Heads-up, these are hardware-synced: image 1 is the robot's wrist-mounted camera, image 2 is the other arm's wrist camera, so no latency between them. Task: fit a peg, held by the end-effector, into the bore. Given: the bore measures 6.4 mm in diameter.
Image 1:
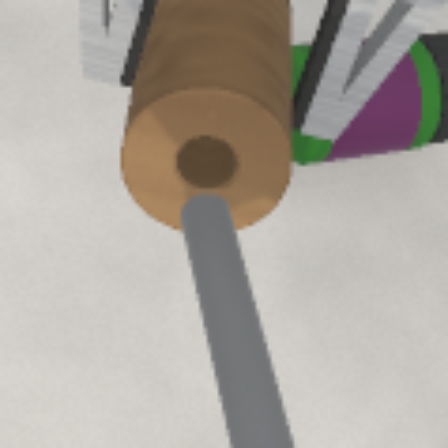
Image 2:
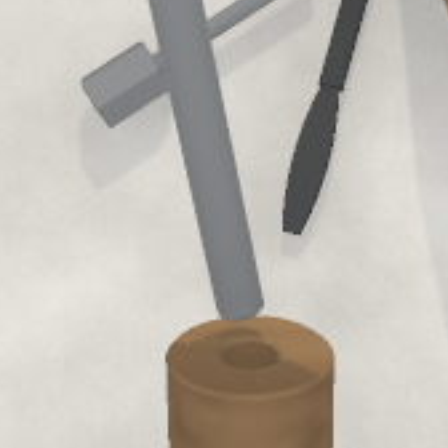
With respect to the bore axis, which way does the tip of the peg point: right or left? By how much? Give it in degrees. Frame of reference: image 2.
10 deg right
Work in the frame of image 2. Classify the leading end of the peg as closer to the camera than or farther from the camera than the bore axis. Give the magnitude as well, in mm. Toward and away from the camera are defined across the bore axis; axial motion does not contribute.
3.7 mm farther
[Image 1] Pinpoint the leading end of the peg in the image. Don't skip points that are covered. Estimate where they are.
[204, 211]
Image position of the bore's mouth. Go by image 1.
[206, 165]
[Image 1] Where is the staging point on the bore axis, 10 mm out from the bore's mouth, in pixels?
[202, 216]
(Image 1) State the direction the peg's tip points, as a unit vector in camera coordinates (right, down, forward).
[-0.20, -0.48, 0.85]
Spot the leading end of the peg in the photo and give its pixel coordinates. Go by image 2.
[241, 310]
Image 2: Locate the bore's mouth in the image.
[250, 352]
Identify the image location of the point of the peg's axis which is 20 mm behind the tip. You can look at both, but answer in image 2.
[206, 146]
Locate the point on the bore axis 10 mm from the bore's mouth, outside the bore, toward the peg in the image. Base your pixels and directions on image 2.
[249, 269]
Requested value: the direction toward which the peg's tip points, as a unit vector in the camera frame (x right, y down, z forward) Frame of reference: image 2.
[0.19, 0.91, 0.36]
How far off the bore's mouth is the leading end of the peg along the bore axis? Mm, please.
3.2 mm
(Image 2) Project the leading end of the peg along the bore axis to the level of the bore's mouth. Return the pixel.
[241, 336]
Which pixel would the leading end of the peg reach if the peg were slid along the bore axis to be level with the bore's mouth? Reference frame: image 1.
[205, 195]
